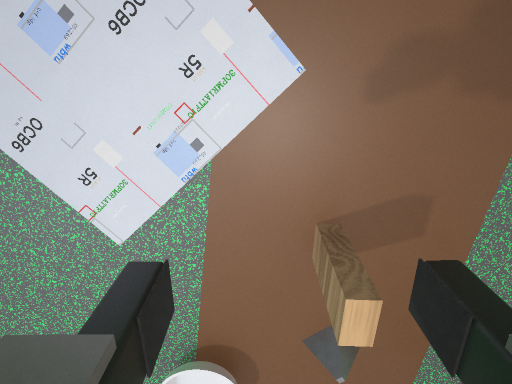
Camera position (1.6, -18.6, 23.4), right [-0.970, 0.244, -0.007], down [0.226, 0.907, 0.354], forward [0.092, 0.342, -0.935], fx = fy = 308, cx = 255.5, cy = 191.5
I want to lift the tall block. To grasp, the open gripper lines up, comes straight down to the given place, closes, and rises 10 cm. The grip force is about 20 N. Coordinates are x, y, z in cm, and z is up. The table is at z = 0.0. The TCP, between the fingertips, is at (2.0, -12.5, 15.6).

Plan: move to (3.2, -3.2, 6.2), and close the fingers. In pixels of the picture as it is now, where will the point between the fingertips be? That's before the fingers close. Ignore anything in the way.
(288, 310)

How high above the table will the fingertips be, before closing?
6.2 cm

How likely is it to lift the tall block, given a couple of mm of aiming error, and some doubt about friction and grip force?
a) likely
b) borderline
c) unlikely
c

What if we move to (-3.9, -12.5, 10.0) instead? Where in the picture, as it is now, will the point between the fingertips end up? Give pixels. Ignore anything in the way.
(405, 182)

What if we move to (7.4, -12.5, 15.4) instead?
(129, 314)

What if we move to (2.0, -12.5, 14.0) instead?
(287, 256)

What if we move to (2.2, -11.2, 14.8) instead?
(293, 304)
